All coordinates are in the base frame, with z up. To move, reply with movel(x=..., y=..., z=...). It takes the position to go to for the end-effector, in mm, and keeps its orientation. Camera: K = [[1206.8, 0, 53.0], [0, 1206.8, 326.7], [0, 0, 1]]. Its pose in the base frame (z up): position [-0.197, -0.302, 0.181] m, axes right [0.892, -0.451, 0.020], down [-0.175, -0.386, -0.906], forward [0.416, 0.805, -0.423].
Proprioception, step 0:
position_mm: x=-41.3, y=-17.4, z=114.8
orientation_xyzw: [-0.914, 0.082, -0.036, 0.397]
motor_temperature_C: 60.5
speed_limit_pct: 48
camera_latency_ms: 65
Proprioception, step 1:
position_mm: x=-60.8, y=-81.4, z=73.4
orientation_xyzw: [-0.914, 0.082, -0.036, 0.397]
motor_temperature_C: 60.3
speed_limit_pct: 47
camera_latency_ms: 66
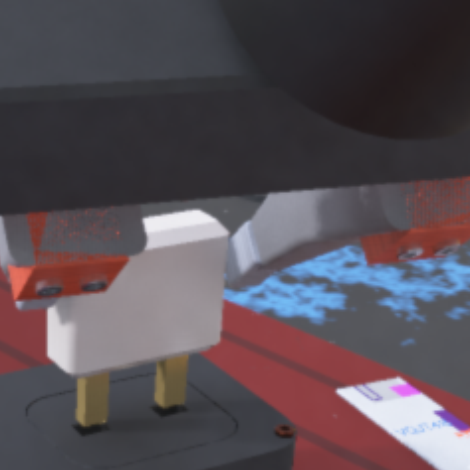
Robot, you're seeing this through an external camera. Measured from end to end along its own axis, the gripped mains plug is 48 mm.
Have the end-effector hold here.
movel(x=-60.8, y=-81.4, z=73.4)

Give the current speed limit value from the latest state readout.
47%

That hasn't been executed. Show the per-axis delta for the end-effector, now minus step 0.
x=-19.5, y=-64.0, z=-41.4

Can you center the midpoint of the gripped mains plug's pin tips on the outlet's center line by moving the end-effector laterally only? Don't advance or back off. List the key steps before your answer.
Now at x=-60.8, y=-81.4, z=73.4
Move by x=-0.3, y=-0.4, z=0.0
x: -60.8 - 0.3 = -61.1
y: -81.4 - 0.4 = -81.8
z: 73.4 + 0.0 = 73.4
Final answer: movel(x=-61.1, y=-81.8, z=73.4)
